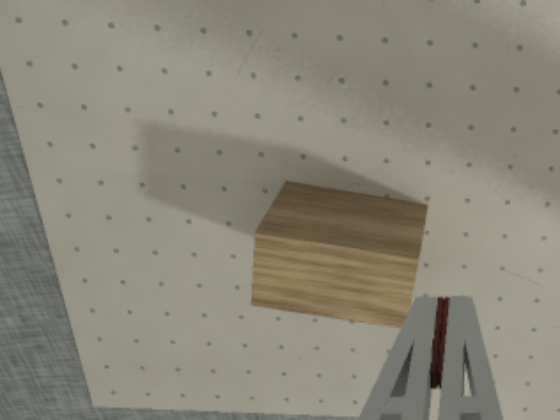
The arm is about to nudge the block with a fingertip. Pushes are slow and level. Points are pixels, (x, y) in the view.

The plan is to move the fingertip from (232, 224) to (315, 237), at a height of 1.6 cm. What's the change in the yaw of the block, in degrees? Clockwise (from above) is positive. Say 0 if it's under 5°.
0
